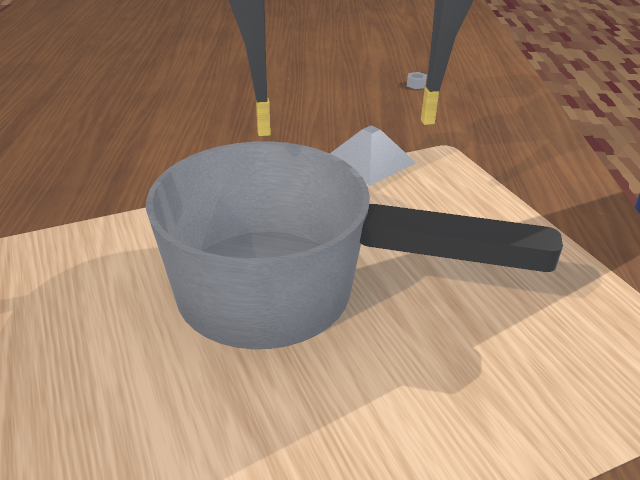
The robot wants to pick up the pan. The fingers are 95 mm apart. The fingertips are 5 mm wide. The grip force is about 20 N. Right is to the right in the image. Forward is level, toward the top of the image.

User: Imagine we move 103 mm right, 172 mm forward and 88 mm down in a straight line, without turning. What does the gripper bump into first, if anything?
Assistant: The solid steel pyramid
